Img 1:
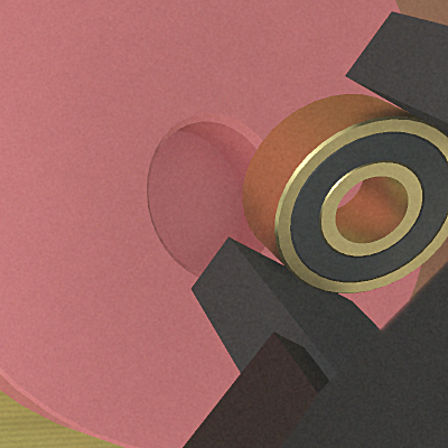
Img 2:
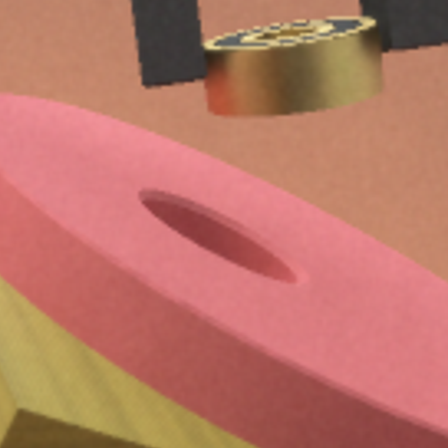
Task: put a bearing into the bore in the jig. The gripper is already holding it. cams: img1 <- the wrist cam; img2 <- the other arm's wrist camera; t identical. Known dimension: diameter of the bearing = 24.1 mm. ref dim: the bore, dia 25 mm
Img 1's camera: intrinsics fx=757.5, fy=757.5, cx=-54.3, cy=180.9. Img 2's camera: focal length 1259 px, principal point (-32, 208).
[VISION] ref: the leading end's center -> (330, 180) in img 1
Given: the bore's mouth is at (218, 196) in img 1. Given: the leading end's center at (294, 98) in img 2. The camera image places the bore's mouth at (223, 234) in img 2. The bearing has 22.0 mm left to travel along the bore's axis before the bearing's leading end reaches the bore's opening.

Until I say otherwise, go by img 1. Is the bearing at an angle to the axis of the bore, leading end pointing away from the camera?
yes
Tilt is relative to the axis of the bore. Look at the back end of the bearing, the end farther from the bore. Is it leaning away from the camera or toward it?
Toward it
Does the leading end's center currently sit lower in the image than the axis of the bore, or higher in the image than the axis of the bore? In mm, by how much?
lower, 0.2 mm
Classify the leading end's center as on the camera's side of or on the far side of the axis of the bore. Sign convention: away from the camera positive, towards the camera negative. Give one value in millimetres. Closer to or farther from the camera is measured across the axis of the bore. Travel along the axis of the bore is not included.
-0.1
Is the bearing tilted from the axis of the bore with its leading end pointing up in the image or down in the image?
up
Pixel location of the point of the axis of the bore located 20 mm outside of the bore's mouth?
(318, 180)
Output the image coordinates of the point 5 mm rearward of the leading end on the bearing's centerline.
(352, 196)
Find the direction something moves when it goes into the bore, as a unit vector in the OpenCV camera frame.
[-0.34, 0.13, 0.93]
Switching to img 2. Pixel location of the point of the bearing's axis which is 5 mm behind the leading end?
(290, 62)
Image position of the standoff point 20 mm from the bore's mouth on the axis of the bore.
(289, 111)
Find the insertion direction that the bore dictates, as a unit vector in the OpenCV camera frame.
[-0.41, 0.87, 0.28]
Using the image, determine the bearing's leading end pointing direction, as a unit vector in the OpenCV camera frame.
[0.16, 0.96, 0.22]
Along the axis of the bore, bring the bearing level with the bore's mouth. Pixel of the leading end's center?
(221, 234)
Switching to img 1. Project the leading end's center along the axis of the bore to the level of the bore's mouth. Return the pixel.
(218, 198)
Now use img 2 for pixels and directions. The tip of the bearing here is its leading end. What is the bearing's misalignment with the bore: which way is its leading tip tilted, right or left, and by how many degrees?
Right, 33 degrees
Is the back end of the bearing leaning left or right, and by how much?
Left, 33°
